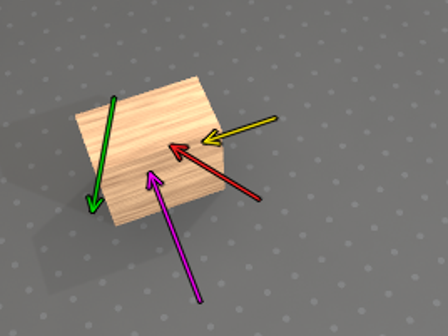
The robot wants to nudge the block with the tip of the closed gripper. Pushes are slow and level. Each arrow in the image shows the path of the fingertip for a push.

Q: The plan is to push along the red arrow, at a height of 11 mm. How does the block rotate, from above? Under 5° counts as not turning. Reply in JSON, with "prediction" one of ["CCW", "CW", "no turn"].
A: {"prediction": "CCW"}
